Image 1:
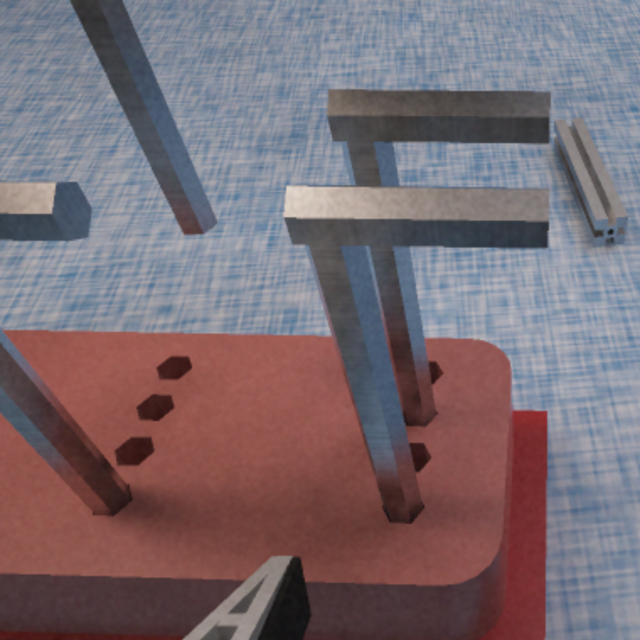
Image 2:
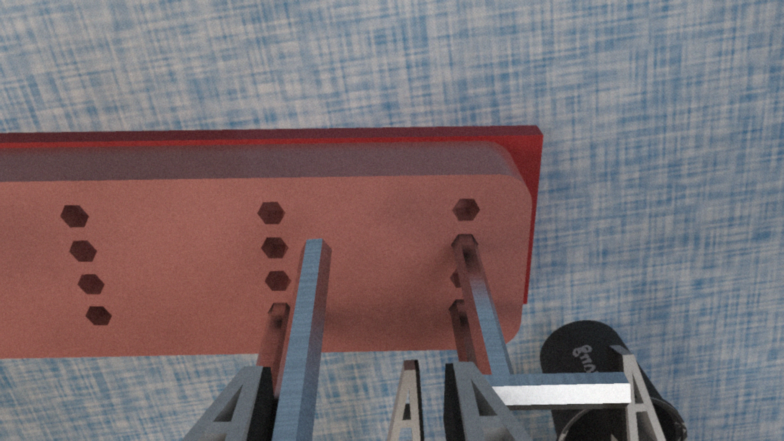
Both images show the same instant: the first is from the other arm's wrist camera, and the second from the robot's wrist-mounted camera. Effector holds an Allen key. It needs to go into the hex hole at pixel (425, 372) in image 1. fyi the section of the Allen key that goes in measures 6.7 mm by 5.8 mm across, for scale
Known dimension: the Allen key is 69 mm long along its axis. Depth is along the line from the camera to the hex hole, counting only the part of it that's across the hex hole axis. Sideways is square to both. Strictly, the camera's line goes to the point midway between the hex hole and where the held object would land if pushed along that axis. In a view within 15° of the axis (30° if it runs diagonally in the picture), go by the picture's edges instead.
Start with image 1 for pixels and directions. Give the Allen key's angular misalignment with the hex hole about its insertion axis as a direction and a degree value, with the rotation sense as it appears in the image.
anticlockwise 4 deg
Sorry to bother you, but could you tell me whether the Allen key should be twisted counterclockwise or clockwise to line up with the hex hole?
Clockwise
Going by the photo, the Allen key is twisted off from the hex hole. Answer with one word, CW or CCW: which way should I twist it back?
CW
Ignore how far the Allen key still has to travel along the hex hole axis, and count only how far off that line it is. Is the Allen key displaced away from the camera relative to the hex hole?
Yes
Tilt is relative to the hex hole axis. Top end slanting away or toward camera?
toward
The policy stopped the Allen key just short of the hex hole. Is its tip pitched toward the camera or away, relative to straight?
Its tip is pitched away from the camera.
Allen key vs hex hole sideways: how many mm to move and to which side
30.6 mm, right
